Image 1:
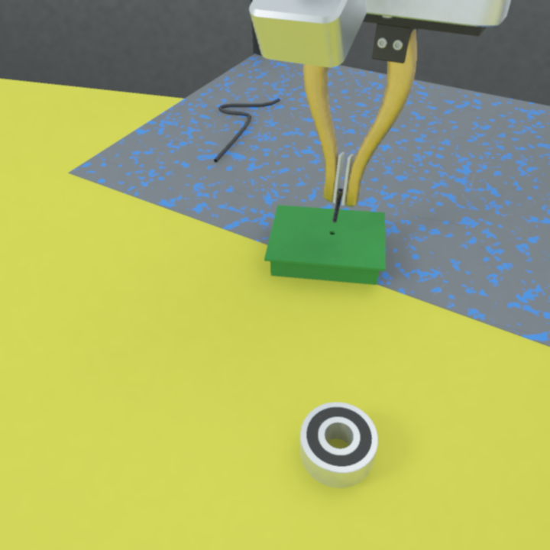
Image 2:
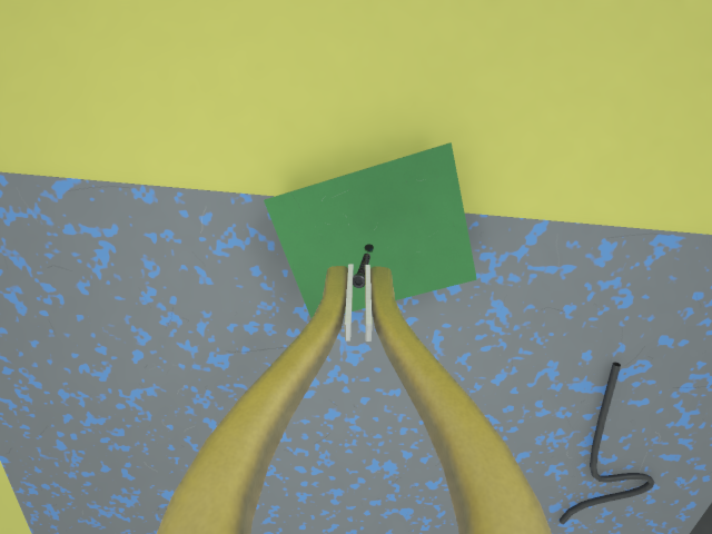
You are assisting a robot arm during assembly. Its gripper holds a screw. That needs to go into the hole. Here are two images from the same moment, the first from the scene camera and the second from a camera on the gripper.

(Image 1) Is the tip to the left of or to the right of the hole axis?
Right

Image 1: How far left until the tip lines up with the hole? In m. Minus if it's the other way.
0.001

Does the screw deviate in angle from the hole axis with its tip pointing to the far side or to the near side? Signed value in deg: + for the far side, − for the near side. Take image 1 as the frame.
4

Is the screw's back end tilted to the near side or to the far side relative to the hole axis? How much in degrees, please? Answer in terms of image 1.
4° to the near side

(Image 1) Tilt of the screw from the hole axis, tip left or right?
Left

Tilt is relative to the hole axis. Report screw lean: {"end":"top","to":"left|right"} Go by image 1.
{"end":"top","to":"right"}

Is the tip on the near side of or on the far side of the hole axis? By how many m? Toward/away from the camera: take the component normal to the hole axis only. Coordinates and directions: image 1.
0.001 m to the near side
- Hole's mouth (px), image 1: (332, 232)
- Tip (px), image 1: (334, 221)
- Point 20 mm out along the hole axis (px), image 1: (334, 208)
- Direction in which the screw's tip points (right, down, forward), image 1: [-0.07, 0.67, 0.74]
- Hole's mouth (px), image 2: (369, 248)
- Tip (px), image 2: (366, 256)
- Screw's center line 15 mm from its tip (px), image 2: (362, 270)
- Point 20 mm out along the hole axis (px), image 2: (369, 266)
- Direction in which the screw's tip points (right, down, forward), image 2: [0.13, -0.35, 0.93]
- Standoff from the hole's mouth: 0.010 m
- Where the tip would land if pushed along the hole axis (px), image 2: (366, 247)
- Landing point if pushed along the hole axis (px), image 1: (333, 233)

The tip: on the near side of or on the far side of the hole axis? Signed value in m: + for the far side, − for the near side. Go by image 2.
0.000
